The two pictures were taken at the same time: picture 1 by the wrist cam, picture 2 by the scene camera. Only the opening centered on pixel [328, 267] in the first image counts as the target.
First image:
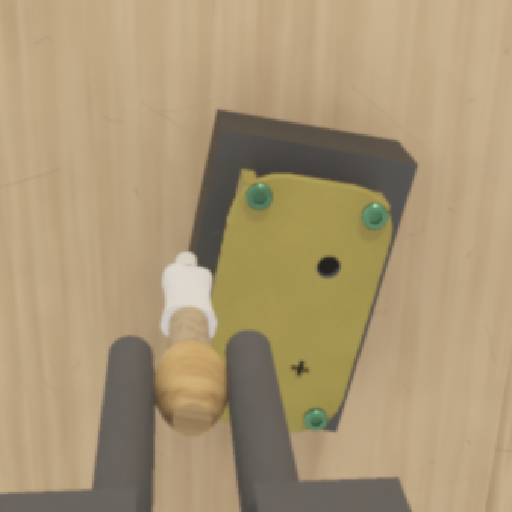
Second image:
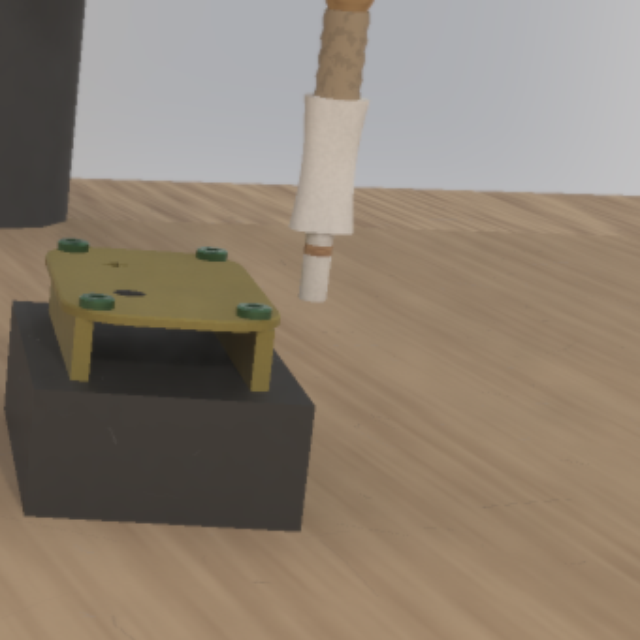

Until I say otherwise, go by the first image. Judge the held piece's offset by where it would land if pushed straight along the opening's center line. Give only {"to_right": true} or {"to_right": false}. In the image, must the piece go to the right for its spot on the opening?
{"to_right": true}
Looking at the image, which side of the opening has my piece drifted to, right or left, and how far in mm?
Left, 31 mm
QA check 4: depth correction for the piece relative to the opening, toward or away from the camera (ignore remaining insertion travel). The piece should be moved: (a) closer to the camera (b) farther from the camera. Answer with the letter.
b
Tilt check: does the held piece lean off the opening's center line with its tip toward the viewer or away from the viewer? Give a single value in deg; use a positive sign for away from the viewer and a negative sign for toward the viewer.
0
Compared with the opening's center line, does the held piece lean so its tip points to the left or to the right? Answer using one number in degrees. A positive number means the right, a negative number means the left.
0
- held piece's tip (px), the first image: (186, 261)
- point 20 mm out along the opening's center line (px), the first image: (342, 302)
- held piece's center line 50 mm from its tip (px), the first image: (189, 358)
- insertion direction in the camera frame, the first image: [0.02, -0.47, 0.88]
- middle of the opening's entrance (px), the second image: (129, 293)
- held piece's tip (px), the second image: (312, 299)
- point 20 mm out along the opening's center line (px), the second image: (140, 176)
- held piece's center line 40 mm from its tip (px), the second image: (340, 65)
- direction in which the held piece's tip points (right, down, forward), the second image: [-0.07, 0.95, 0.31]
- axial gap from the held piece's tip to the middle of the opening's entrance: 0 mm
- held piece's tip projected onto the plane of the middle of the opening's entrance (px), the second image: (312, 300)
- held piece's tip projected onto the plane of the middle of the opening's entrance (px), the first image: (186, 261)
